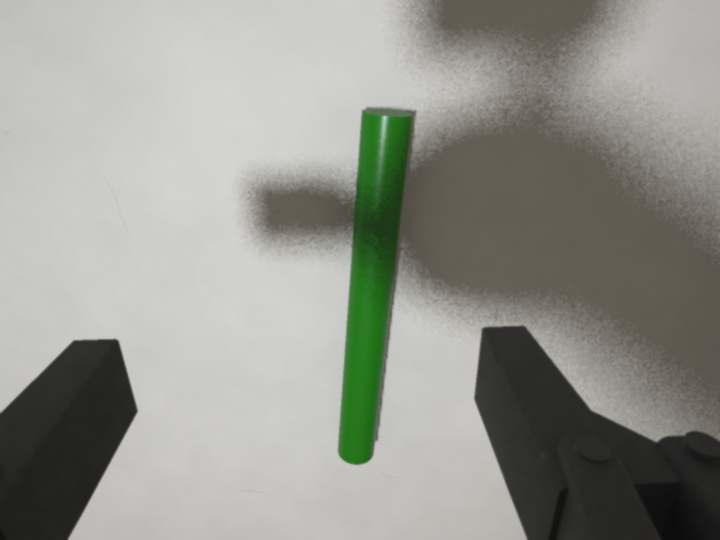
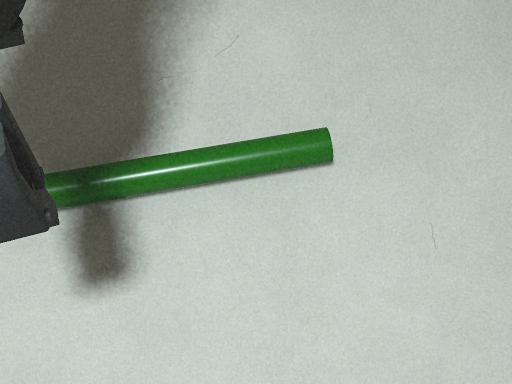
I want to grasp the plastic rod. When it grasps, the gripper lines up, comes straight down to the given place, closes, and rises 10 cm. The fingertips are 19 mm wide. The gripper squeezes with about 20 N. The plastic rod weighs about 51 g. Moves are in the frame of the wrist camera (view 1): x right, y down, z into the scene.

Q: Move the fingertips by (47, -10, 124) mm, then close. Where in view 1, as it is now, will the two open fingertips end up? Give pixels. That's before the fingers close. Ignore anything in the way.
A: (358, 296) and (513, 291)

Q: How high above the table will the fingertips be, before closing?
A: 12 mm

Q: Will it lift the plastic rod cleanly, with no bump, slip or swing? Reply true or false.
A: false

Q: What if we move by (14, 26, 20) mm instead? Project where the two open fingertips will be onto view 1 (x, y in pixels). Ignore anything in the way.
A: (224, 464) and (513, 452)

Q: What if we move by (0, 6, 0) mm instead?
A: (127, 404) and (476, 392)
